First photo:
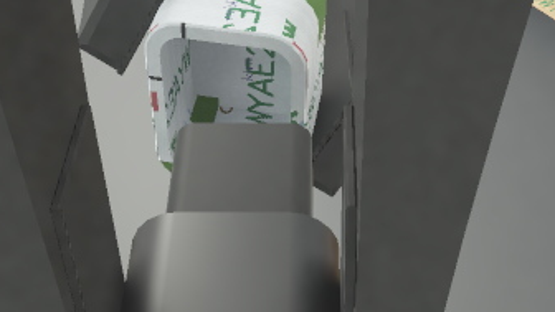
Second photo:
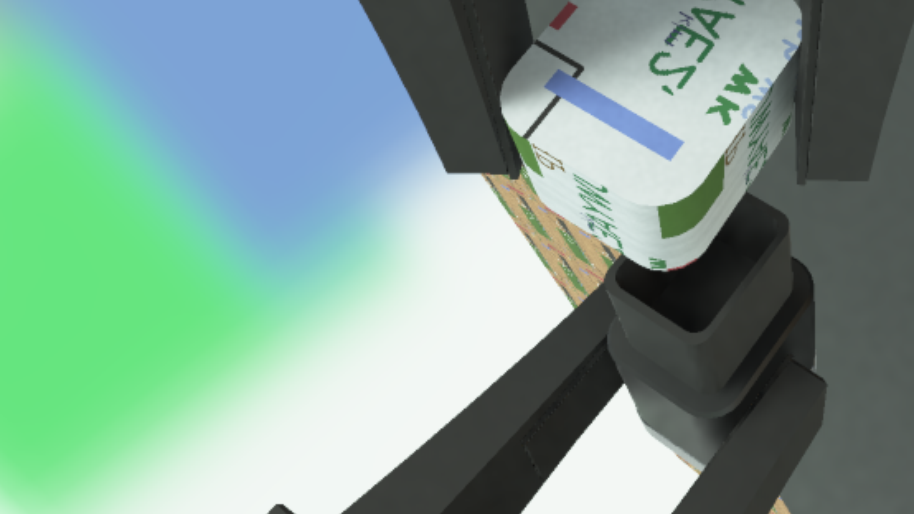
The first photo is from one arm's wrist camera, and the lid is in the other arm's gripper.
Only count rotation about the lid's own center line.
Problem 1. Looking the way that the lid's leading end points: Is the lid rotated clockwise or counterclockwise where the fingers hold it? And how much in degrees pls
Clockwise, 31.0 degrees
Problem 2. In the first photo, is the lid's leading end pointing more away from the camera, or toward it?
Toward
